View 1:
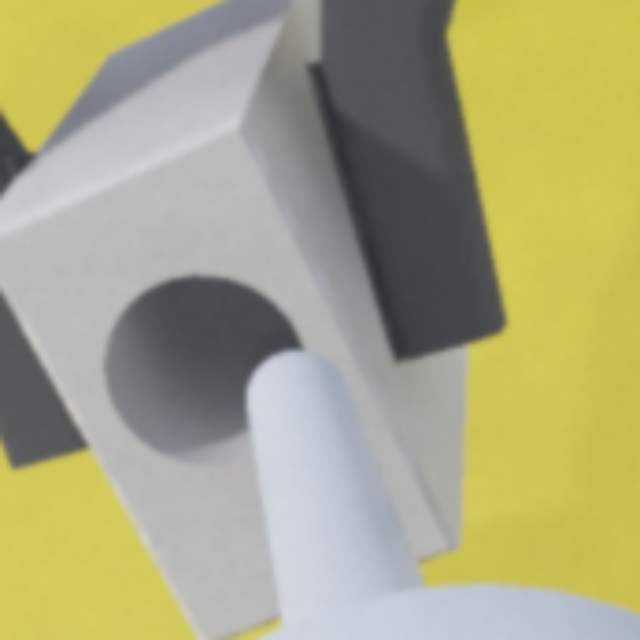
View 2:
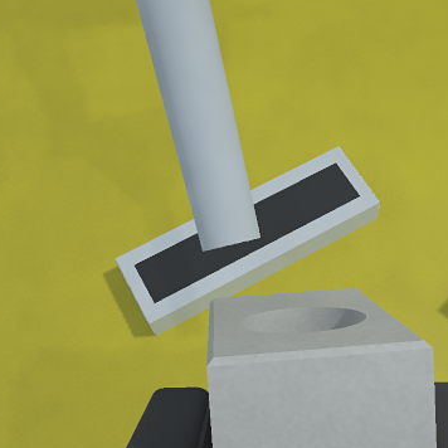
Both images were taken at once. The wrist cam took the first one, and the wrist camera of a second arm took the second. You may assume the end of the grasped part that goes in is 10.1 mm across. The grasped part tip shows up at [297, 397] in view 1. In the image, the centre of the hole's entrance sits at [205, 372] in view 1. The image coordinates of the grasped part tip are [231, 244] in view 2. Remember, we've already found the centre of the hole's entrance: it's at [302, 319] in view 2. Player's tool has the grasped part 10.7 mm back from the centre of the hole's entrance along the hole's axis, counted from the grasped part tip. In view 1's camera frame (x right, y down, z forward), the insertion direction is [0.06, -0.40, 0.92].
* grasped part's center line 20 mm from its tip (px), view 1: [327, 505]
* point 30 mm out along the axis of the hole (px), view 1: [153, 522]
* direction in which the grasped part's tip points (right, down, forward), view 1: [-0.14, -0.41, 0.90]
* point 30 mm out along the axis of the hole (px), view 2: [289, 95]
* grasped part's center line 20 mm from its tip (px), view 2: [197, 100]
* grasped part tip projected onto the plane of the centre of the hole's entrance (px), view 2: [237, 321]
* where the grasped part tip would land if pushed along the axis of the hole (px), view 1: [308, 350]
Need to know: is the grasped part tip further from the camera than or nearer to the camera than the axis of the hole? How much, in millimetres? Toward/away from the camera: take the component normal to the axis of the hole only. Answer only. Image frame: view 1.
5 mm nearer
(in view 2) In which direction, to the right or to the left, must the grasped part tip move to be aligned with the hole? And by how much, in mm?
9 mm right
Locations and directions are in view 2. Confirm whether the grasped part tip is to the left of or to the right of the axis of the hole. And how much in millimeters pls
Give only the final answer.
9 mm left
